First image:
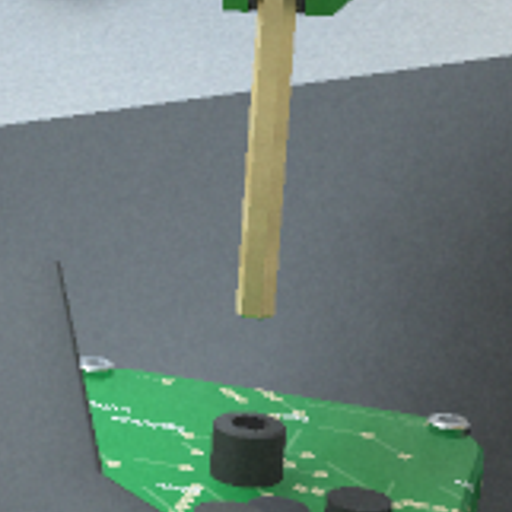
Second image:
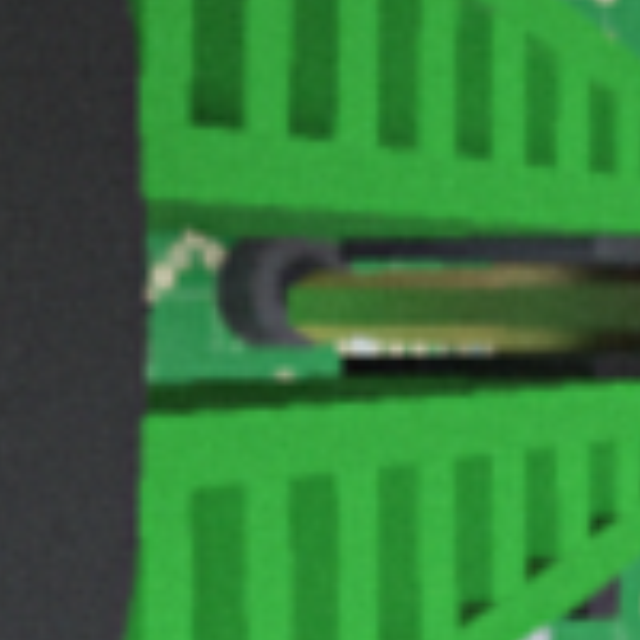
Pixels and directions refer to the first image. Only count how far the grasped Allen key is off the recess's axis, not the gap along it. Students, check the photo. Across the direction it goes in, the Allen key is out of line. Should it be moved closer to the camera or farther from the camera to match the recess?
Closer

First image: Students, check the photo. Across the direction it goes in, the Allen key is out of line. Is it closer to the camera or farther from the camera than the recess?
Farther

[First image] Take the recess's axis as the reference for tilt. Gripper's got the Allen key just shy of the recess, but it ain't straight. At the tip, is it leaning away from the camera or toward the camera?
Toward

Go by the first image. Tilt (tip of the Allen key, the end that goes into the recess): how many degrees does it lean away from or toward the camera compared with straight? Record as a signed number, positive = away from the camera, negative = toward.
-5.2°
